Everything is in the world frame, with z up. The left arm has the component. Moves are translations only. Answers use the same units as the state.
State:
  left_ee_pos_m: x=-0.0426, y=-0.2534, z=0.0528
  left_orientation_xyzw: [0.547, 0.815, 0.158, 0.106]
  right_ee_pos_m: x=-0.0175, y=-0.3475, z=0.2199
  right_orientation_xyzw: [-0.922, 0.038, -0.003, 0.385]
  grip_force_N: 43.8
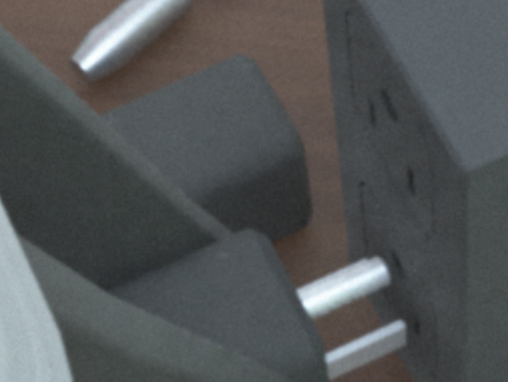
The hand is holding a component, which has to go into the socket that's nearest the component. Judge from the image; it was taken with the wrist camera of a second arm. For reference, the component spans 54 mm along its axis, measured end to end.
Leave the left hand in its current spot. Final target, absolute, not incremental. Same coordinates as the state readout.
x=-0.0426, y=-0.2534, z=0.0528
